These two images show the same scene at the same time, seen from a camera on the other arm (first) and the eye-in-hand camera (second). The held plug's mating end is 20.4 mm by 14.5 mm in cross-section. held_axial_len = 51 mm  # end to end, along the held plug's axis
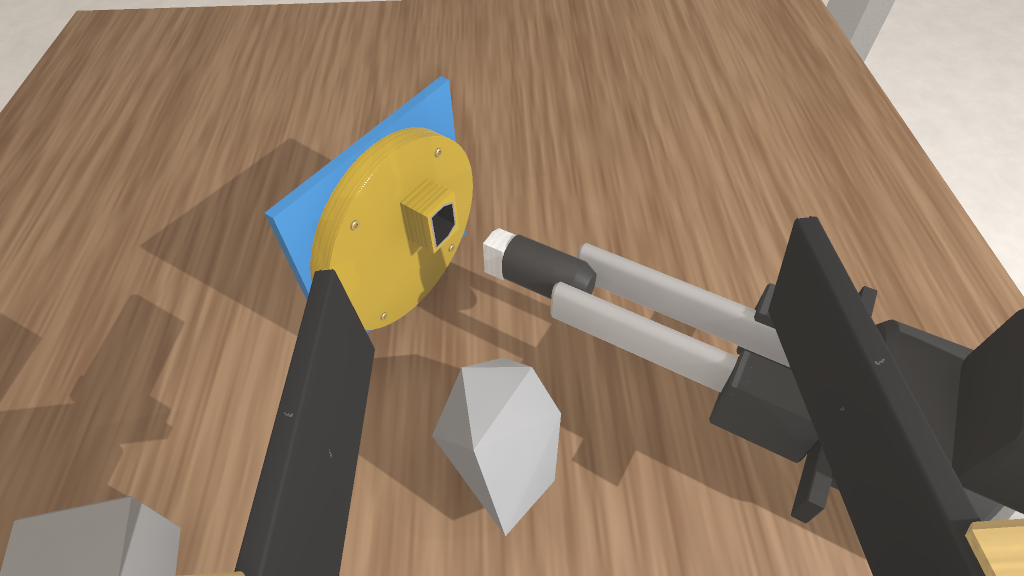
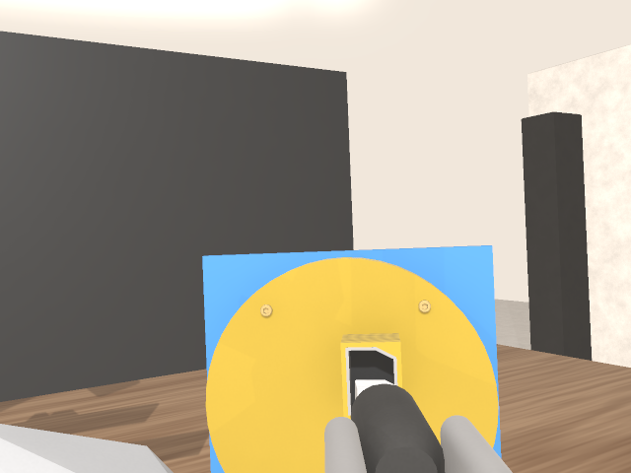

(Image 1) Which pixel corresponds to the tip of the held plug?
(491, 248)
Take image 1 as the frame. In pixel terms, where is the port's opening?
(443, 223)
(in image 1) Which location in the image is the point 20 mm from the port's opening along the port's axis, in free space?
(477, 240)
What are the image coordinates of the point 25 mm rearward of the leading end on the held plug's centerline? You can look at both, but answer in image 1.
(537, 267)
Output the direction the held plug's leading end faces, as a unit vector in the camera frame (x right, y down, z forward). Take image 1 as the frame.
[-0.87, -0.38, 0.31]
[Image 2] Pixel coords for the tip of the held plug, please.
(380, 414)
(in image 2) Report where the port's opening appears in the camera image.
(372, 381)
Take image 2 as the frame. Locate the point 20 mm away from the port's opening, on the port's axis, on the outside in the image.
(371, 397)
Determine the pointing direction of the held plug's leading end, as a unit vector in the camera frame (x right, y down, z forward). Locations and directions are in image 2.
[0.01, 0.01, 1.00]
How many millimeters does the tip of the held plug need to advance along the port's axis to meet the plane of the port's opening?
26.5 mm
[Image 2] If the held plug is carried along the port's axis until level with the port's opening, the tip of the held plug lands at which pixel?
(379, 390)
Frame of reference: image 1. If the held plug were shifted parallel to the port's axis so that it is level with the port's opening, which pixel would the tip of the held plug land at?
(447, 224)
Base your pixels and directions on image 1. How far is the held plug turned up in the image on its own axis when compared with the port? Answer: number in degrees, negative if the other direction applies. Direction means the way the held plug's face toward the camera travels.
+1
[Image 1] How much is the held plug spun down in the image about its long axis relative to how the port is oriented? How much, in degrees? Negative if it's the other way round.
-1
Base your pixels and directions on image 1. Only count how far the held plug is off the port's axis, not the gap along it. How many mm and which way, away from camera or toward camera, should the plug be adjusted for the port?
4.0 mm toward the camera.
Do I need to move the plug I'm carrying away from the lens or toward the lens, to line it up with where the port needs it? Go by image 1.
I need to move it toward the lens.
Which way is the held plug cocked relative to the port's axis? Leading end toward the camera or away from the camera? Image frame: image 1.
toward
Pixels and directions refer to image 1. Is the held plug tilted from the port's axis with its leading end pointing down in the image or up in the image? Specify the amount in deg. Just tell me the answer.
down, 5°
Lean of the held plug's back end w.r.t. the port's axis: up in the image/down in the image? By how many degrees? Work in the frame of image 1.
up, 5°
